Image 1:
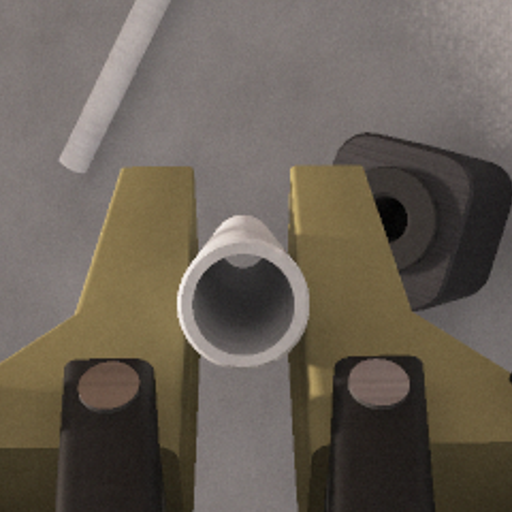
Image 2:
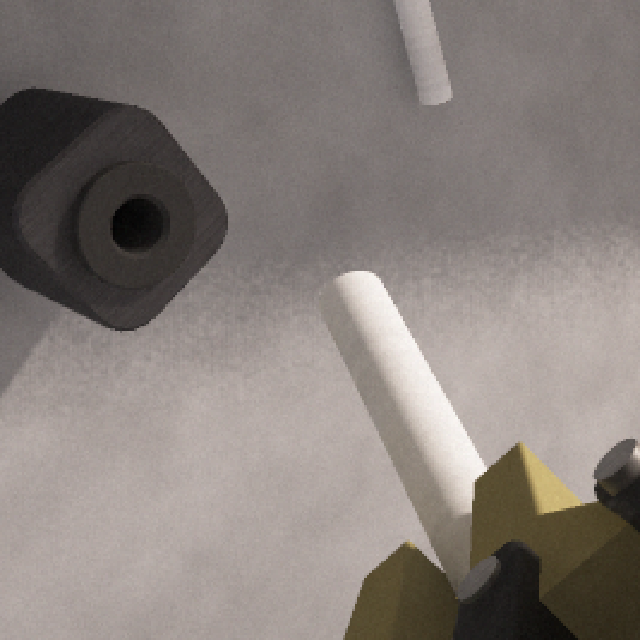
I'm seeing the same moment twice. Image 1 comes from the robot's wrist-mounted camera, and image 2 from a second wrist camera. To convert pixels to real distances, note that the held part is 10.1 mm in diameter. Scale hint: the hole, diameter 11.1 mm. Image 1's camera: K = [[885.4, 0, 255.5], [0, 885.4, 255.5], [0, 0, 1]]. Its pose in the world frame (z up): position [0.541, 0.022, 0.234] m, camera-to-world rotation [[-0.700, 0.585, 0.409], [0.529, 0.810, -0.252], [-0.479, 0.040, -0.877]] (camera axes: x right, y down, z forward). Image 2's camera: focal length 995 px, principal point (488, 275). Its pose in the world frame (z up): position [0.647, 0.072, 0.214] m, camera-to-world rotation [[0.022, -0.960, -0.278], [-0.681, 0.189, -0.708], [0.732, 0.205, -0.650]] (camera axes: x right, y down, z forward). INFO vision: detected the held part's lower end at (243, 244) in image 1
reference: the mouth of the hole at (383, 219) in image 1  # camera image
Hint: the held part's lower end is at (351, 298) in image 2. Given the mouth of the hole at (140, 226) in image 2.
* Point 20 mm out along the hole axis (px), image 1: (351, 220)
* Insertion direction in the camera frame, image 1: [0.48, -0.04, 0.88]
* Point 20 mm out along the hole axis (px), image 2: (194, 245)
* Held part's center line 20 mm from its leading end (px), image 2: (398, 389)
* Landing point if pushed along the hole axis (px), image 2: (122, 219)
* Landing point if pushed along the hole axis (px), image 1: (386, 236)

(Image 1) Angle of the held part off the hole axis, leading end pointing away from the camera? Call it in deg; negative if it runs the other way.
+29

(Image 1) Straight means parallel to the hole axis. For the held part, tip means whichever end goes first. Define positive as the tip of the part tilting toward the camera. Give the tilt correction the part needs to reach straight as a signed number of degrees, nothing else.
29

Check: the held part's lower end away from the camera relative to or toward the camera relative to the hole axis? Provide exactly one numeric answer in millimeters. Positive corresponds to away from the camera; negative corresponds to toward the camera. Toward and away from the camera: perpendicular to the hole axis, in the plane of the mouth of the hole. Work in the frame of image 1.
0

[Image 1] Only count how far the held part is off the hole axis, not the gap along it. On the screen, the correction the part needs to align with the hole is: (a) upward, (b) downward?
(a) upward

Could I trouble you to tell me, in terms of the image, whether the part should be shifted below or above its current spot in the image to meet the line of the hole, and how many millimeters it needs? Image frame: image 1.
Above, 4 mm

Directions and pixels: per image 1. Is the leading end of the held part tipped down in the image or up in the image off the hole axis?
Up

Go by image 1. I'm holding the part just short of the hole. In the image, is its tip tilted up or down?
Up
